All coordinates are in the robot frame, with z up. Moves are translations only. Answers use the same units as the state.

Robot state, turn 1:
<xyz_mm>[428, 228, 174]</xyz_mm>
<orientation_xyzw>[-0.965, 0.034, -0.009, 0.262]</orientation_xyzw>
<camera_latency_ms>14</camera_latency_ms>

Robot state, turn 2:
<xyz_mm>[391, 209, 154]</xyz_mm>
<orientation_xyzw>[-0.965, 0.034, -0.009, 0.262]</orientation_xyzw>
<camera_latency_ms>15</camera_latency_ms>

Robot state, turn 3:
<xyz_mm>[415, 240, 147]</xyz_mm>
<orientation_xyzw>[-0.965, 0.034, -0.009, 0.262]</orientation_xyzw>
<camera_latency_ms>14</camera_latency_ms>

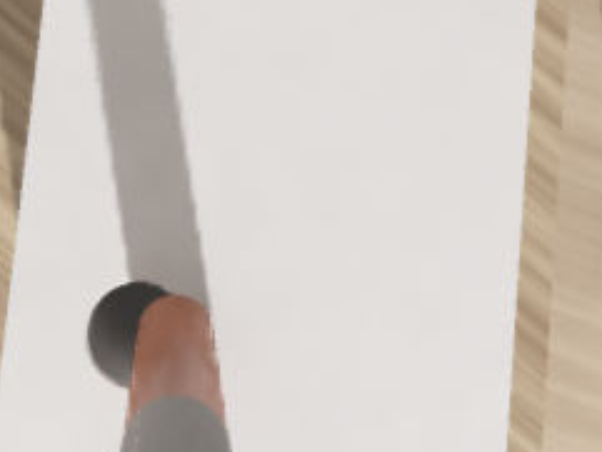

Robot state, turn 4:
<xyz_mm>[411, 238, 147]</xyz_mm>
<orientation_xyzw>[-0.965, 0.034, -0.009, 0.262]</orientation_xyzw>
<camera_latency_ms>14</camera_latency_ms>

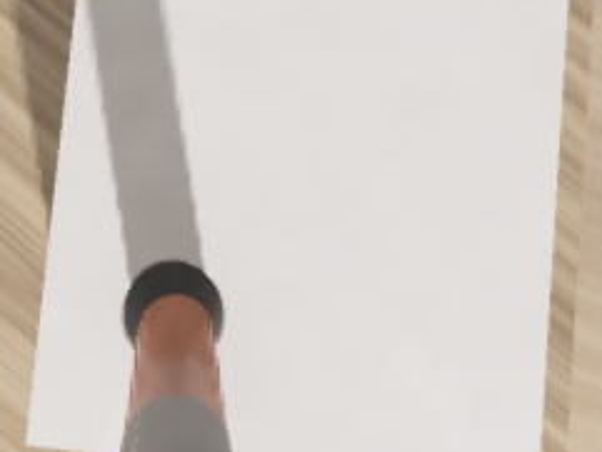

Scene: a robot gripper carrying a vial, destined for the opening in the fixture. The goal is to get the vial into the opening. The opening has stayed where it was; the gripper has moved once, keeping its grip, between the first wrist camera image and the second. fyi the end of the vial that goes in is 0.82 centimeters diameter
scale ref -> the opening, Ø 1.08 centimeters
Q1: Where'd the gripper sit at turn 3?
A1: [415, 240, 147]
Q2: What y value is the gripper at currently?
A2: 238 mm
